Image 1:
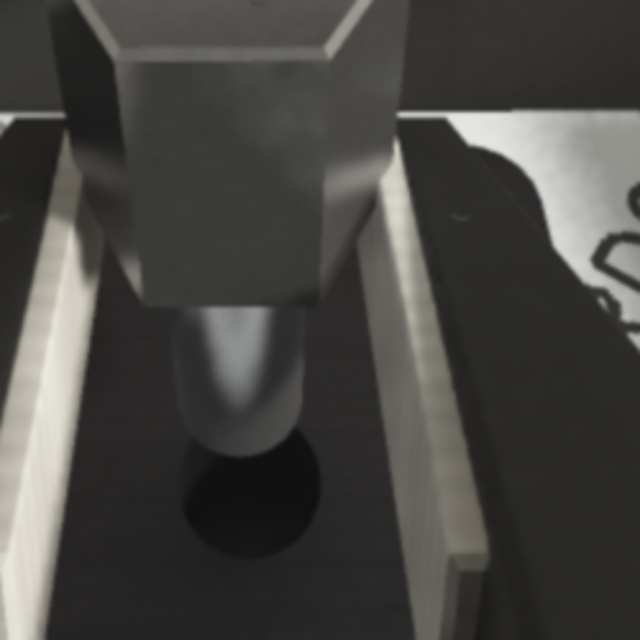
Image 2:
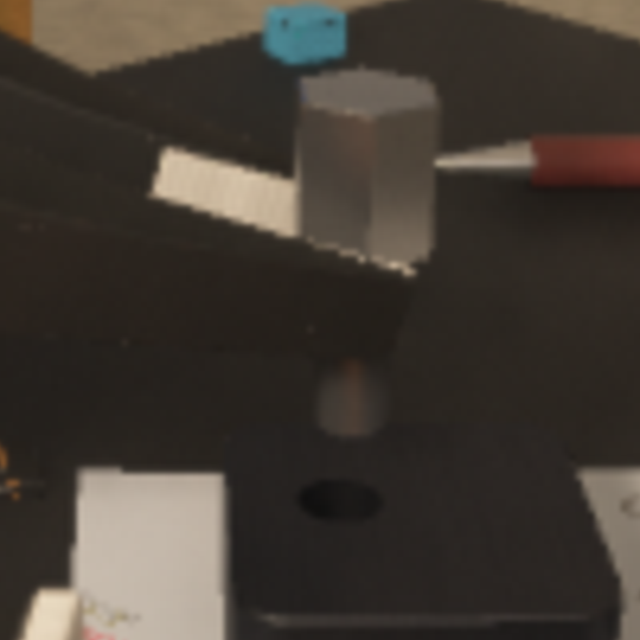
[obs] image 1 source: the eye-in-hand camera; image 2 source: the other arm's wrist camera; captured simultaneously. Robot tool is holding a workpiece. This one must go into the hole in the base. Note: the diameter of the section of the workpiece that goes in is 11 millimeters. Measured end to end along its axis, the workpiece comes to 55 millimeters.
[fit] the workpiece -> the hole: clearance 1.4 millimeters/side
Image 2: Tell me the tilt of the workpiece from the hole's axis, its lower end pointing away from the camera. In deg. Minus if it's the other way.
0
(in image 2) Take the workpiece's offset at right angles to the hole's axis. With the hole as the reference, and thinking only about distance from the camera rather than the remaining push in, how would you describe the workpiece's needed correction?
Closer to the camera
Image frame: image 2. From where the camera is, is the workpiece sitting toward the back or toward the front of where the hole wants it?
back
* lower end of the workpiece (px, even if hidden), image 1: [240, 399]
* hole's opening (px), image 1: [249, 480]
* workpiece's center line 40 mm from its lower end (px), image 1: [230, 99]
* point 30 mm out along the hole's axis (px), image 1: [245, 305]
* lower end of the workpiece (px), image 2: [350, 425]
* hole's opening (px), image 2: [339, 500]
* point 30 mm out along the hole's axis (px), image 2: [348, 330]
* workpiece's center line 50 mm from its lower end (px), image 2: [366, 122]
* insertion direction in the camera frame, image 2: [-0.07, 0.93, 0.35]
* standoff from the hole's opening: 13.3 mm
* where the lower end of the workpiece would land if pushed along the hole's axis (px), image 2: [346, 498]
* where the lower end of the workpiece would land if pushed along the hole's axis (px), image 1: [242, 468]
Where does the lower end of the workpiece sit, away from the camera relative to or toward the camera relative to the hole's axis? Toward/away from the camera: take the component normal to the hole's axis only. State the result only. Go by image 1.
away
